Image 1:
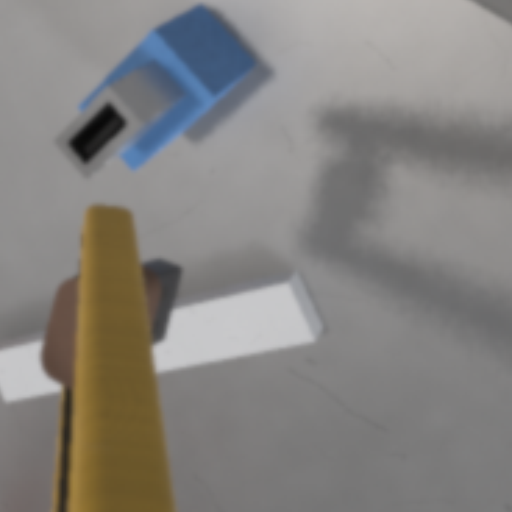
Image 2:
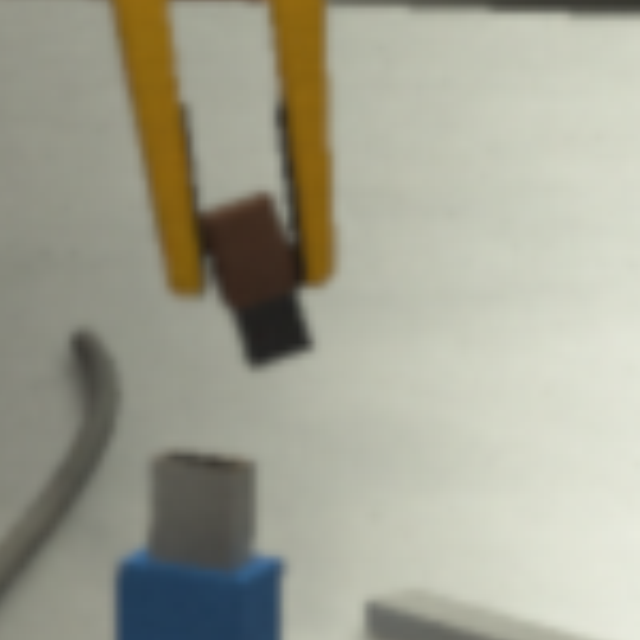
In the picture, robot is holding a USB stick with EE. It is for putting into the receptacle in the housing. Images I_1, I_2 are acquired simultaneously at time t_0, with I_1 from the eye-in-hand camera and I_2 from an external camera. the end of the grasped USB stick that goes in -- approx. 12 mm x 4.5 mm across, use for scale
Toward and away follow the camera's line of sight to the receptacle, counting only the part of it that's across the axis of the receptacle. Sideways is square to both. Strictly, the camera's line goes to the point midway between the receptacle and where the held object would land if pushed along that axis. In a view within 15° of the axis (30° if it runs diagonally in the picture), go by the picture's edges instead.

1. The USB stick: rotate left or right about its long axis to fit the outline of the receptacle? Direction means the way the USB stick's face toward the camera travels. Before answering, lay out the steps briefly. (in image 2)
Across its leading end, its midline runs from (249, 367) to (312, 345)
Matched to the receptacle, that would run from (251, 360) to (310, 352)
So it's rolled about 36° right
So: Left

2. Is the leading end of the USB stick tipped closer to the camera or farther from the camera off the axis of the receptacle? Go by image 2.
Farther

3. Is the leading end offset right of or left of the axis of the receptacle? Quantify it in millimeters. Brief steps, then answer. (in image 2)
Leading end at (280, 356), receptacle at (203, 460)
Gap along the axis ≈ 13.4 mm
Pushed straight in, it lands at (278, 430)
Its miss has a component of 73.5 px right
Scale that way ≈ 5.68 px/mm
Offset = 73.5 / 5.68 = 12.9 mm
So: 12.9 mm right

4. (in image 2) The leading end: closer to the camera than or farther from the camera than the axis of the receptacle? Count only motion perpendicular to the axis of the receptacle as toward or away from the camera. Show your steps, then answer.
Image 2: leading end at (280, 356), receptacle at (203, 460)
Image 1: leading end at (161, 298), receptacle at (96, 133)
Let g be the gap along the axis, d the offset away from image 2's camera, and s the offset to the right in image 2
s ≈ 12.9 mm
In image 2 it looks 18.9 mm out along the axis: 0.97 g + 0.25 d = 18.9
In image 1 it looks 27.0 mm across the axis (down is positive): 0.83 d + 0.55 s = 27.0
Solving: g = 13.3 mm, d = 24.0 mm
So: Farther

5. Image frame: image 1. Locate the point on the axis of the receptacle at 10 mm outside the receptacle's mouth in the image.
(67, 153)

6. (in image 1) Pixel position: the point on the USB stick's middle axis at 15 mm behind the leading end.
(120, 315)

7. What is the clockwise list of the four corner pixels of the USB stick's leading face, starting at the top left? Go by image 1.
(158, 257), (183, 266), (164, 341), (139, 330)

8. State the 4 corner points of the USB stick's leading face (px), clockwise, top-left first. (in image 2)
(246, 364), (309, 342), (315, 349), (251, 371)

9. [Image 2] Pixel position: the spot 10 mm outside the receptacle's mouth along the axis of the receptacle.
(205, 404)

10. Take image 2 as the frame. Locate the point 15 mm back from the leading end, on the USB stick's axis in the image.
(257, 279)

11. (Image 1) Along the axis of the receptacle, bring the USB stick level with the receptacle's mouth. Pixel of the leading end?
(195, 261)
